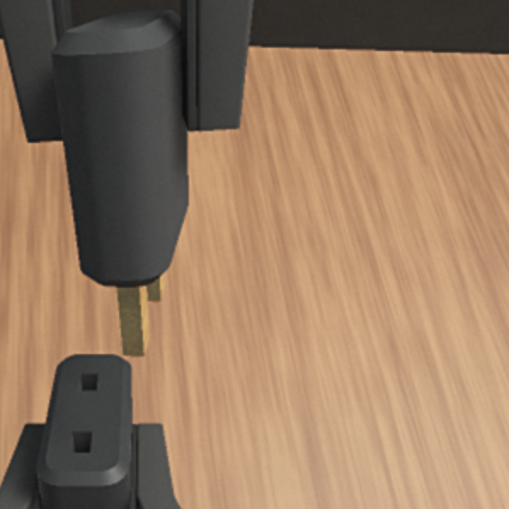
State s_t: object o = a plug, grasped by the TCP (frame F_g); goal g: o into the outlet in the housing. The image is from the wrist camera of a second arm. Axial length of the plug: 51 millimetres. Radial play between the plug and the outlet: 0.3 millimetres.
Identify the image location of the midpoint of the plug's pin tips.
(146, 320)

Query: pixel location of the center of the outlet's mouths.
(84, 410)

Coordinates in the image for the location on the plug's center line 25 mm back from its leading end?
(137, 195)

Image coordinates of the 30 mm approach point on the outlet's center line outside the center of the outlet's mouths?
(75, 298)

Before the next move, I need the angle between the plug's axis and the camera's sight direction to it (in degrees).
62

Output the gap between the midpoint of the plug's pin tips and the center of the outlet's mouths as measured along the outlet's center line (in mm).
27.0

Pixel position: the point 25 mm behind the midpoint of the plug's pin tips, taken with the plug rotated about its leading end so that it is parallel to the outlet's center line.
(146, 197)

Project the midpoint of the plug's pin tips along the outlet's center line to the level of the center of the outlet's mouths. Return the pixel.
(145, 420)

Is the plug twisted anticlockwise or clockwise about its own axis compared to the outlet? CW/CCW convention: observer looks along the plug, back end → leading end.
Clockwise

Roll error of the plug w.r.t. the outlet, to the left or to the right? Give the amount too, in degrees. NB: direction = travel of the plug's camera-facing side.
9° left

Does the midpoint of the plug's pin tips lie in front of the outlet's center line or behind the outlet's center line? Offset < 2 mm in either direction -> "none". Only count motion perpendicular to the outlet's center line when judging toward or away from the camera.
In front

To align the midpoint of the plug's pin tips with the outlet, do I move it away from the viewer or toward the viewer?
Away

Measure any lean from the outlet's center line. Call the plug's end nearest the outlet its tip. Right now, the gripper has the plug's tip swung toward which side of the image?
Right

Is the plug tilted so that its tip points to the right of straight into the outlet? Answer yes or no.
yes

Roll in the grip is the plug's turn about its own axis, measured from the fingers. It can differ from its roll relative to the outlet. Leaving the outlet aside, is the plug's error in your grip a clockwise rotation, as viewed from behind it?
Yes

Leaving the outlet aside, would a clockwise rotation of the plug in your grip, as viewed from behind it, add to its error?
Yes

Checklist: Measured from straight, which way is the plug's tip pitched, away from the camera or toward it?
The tip is pitched 3° toward the camera.

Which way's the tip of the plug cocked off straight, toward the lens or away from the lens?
Toward

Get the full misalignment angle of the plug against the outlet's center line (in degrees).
5
